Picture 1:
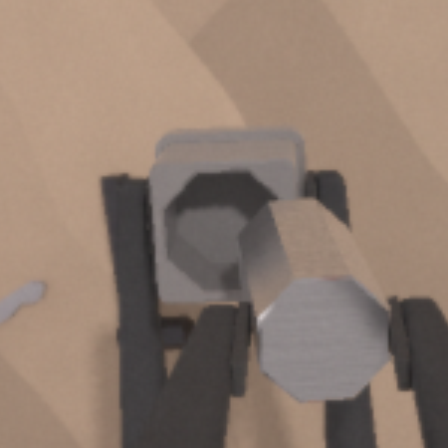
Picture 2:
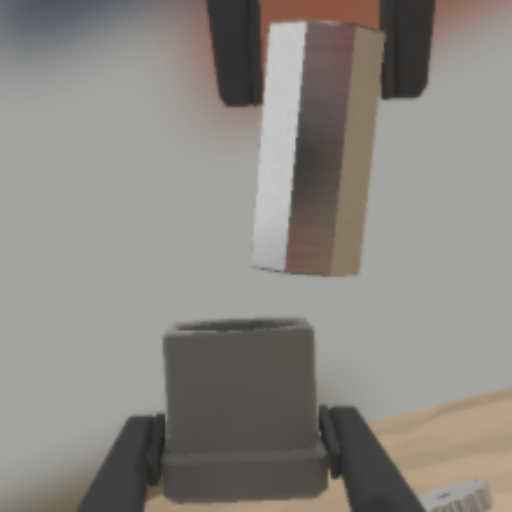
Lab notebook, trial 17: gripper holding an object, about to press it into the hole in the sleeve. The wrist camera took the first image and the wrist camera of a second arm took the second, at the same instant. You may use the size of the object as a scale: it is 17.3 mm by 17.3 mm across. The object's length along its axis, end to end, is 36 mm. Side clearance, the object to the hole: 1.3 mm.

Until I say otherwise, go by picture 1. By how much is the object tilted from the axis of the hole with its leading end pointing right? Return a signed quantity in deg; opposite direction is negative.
-7
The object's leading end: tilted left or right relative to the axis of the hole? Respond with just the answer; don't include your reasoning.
Left
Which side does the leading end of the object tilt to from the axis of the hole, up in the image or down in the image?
Up
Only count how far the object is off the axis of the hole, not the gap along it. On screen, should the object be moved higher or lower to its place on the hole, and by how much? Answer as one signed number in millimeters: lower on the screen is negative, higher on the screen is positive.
+0.9 mm
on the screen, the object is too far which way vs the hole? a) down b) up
a
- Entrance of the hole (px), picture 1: [225, 233]
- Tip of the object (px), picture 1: [293, 252]
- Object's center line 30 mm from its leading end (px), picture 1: [318, 322]
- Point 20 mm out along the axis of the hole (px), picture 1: [217, 265]
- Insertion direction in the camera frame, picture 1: [0.03, -0.29, 0.96]
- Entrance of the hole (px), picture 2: [237, 324]
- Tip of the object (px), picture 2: [303, 269]
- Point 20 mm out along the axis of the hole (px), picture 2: [232, 200]
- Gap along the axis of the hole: 8.5 mm
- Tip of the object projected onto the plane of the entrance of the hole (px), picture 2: [304, 322]
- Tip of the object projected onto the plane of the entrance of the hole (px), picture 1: [293, 238]
